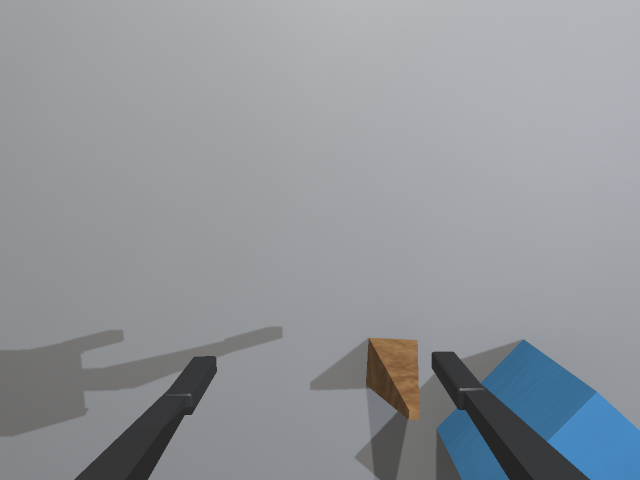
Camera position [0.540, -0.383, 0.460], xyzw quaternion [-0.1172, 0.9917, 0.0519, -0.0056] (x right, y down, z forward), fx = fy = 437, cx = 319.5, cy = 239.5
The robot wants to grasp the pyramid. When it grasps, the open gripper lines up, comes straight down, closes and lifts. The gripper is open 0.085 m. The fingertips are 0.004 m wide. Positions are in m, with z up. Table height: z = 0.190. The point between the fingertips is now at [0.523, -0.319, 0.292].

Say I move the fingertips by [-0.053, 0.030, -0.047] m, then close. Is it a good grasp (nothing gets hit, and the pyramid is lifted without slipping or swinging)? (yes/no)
yes

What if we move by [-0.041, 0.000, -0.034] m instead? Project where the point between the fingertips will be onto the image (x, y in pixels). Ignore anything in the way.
[406, 354]

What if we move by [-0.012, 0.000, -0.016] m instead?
[349, 354]

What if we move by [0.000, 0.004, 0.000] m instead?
[321, 371]

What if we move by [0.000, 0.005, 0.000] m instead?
[320, 375]
